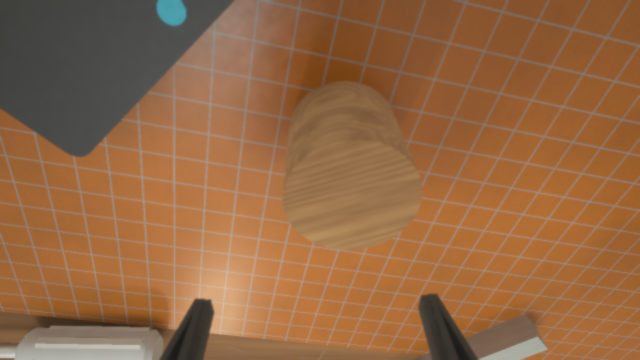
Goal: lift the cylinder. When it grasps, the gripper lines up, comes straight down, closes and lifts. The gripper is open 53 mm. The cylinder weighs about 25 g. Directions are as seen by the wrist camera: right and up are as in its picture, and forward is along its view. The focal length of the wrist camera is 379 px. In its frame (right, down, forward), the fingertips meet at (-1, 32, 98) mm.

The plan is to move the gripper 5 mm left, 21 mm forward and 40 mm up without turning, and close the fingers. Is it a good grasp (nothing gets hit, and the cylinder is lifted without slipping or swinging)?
No.
